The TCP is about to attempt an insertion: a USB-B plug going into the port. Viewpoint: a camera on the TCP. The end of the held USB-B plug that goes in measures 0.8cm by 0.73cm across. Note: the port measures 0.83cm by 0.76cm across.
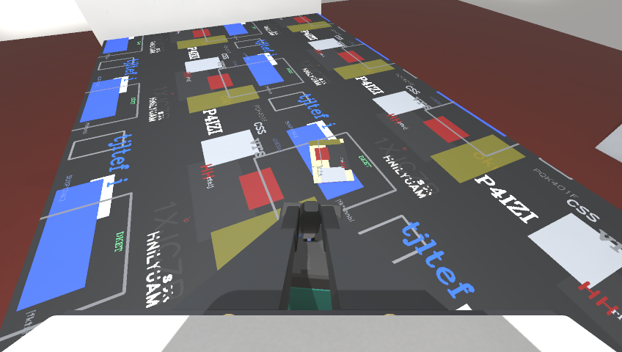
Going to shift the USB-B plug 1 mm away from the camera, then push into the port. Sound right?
No. Tilt the USB-B plug's rear end 2 degrees left and 7 degrees away from the camera, pivoting on its tip. Turn it 4 degrees clockwise, as seen from its rear end. Then make that move, and push it straight in.
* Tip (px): (309, 233)
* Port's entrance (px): (309, 236)
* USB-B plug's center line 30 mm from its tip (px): (310, 212)
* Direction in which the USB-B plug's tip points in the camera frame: [-0.04, 0.57, 0.82]
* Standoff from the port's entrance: 6 mm
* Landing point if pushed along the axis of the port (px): (309, 237)
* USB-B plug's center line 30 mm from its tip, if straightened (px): (308, 206)
